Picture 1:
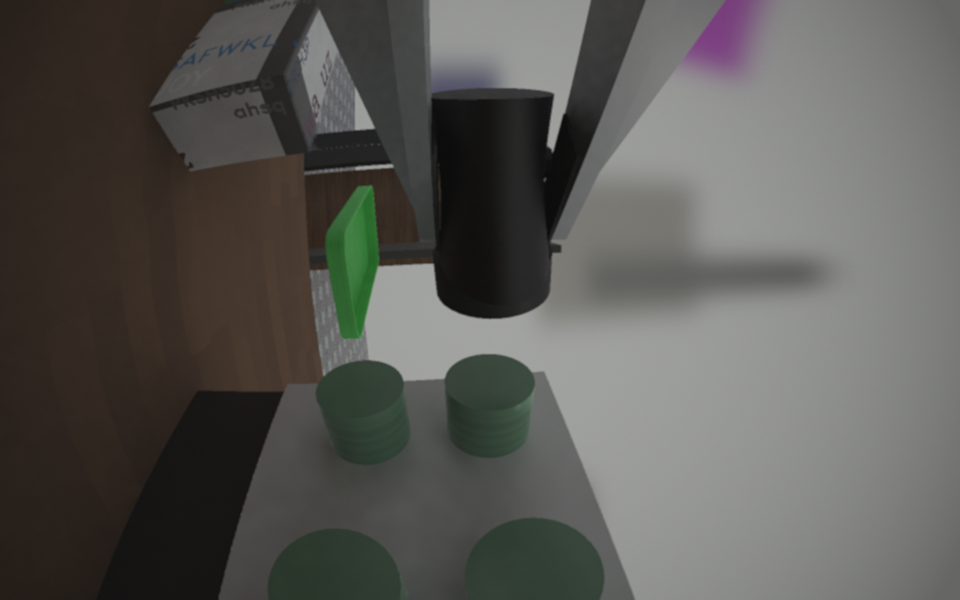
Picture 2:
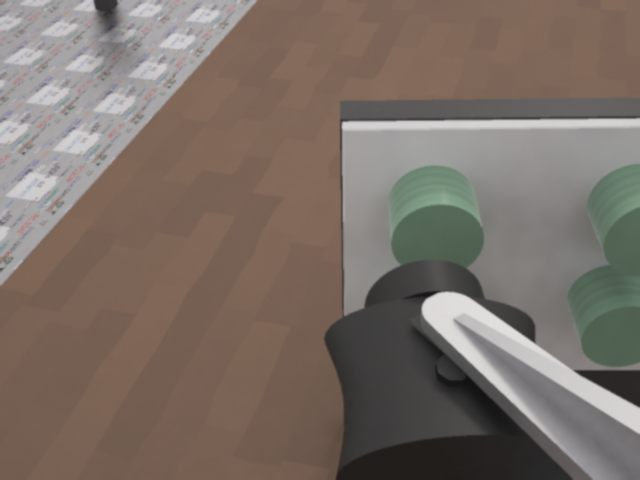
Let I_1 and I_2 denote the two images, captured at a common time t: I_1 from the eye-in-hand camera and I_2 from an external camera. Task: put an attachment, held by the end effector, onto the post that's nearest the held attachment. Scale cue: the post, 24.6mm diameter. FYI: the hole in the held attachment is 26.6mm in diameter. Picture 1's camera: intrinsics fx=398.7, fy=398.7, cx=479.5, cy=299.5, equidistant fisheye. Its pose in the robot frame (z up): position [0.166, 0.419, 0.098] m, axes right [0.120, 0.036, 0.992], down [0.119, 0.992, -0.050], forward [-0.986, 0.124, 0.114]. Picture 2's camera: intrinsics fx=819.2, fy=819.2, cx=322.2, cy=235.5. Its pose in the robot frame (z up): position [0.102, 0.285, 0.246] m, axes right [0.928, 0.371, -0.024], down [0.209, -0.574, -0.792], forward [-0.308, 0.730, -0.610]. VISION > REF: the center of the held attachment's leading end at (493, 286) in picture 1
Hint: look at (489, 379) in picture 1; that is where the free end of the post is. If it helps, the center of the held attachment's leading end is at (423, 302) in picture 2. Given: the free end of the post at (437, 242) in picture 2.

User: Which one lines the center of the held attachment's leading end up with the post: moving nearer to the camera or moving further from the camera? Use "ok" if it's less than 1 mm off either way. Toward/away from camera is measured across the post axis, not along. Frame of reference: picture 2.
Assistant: Further

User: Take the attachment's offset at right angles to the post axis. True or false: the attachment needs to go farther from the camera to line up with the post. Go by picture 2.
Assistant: True

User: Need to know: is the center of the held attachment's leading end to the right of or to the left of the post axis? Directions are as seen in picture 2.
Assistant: Left

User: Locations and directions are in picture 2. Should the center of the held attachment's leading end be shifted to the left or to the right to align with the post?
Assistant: Right

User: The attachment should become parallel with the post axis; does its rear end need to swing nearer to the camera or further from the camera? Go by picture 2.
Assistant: Nearer

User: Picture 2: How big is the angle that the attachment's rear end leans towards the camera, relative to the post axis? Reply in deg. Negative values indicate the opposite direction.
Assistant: -4

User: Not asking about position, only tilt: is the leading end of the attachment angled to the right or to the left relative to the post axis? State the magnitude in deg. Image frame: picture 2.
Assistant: Left, 4°

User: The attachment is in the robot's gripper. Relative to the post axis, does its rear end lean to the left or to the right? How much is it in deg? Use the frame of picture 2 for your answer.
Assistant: Right, 4°
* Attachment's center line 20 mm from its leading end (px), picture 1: (491, 211)
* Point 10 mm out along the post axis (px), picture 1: (490, 349)
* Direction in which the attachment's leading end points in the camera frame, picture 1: [0.04, 0.84, 0.54]
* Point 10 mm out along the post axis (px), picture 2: (440, 266)
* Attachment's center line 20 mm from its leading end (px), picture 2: (437, 366)
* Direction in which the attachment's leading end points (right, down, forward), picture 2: [-0.06, -0.65, 0.76]
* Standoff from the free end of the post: 25.1 mm
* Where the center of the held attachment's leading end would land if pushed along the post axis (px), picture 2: (416, 238)
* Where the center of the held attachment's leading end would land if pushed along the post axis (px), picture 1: (491, 366)
